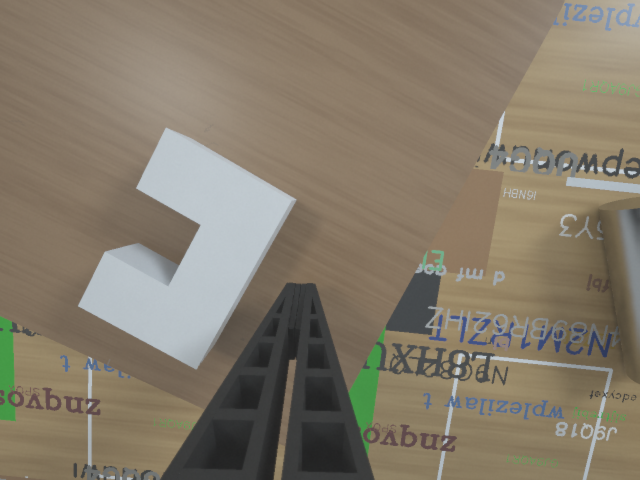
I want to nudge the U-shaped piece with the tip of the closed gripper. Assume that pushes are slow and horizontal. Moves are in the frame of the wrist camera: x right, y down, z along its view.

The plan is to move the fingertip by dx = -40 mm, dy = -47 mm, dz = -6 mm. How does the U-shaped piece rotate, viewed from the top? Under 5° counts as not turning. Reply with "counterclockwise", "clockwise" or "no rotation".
counterclockwise

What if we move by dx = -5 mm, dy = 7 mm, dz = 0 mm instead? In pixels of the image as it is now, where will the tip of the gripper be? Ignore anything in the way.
(291, 310)
